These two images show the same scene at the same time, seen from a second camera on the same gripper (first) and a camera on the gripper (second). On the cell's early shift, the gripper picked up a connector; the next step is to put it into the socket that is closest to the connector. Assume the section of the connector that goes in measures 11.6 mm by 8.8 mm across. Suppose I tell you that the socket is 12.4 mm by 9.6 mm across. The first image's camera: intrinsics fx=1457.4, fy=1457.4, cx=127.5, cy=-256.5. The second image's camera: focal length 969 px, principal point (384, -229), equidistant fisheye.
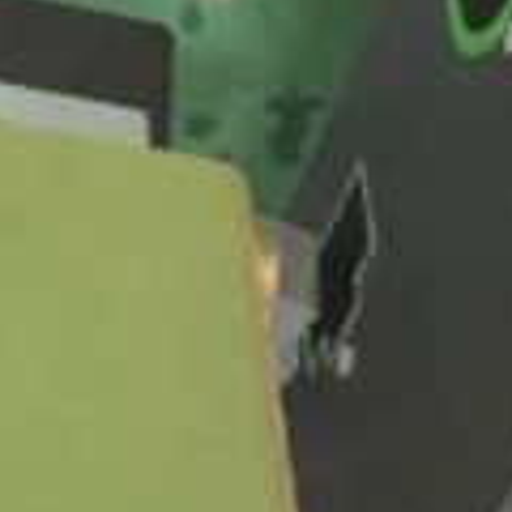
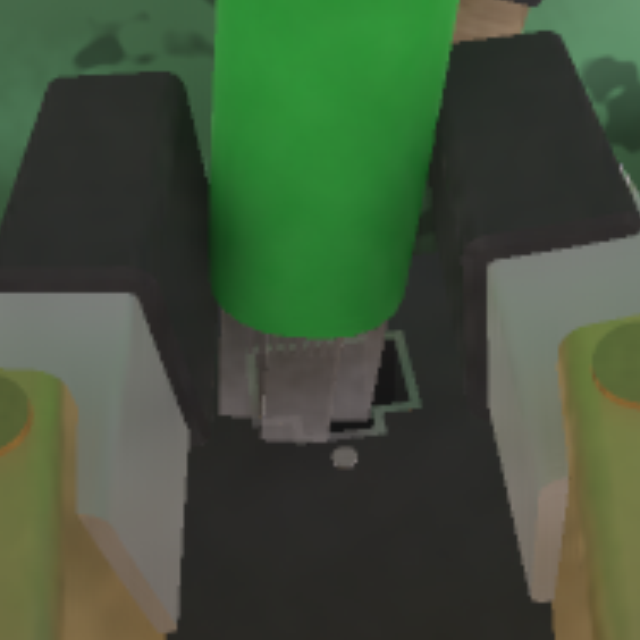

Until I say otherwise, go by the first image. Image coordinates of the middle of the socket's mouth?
(336, 265)
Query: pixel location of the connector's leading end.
(283, 319)
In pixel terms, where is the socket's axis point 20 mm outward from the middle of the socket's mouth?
(78, 201)
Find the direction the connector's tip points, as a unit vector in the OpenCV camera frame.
[0.91, 0.38, 0.15]
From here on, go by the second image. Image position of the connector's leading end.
(292, 389)
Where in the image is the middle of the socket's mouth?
(330, 378)
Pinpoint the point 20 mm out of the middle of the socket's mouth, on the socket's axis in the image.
(318, 218)
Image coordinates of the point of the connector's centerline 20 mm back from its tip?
(310, 218)
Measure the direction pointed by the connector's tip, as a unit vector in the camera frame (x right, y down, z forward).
[-0.12, 0.95, 0.28]
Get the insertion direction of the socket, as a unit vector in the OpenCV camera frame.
[0.01, 0.95, 0.30]
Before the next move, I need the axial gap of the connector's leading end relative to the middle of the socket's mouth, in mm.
3
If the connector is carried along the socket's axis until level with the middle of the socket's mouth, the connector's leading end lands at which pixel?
(295, 410)
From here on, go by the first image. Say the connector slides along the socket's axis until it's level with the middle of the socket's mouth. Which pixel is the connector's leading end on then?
(324, 329)
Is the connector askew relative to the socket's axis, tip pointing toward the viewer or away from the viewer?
Away
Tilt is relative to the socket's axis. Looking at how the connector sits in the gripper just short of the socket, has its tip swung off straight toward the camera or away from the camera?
Its tip has swung 5° away from the camera.
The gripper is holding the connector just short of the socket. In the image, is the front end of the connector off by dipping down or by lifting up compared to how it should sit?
down
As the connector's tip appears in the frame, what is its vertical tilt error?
Tip tilted down
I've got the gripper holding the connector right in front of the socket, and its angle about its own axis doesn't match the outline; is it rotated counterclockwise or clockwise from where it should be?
It's rotated 5° clockwise from where it should be.
